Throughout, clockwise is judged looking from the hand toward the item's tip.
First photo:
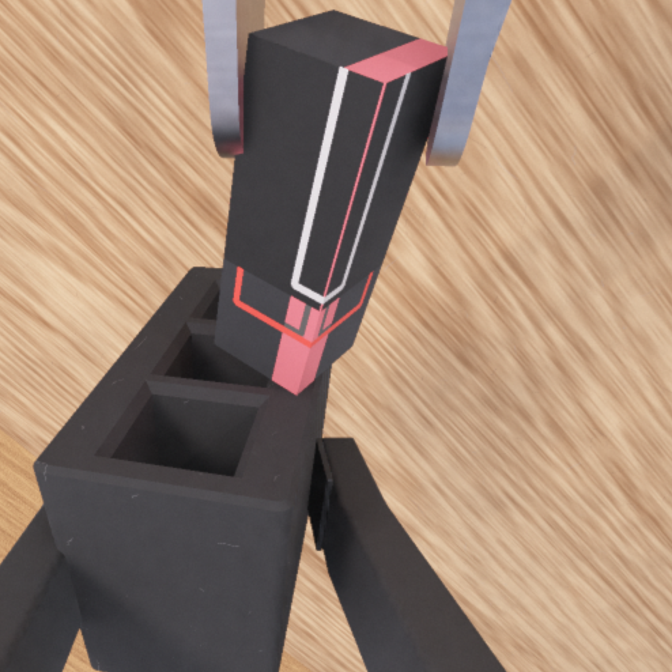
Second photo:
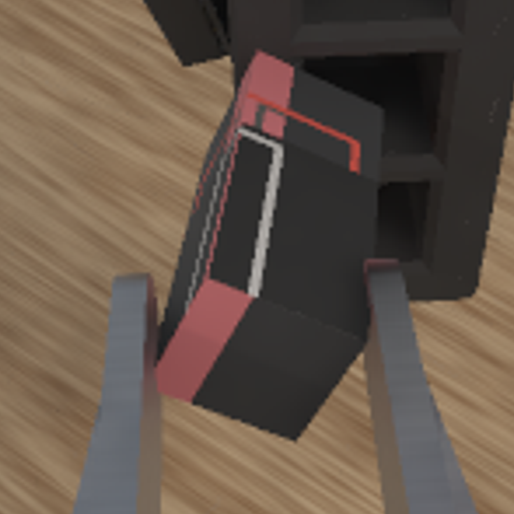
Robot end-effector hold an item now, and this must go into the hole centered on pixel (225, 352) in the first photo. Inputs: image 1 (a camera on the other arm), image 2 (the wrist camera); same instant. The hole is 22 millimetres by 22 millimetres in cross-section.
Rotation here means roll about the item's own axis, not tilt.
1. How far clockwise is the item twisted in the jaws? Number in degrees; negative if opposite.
26
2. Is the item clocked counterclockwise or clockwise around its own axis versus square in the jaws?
Clockwise
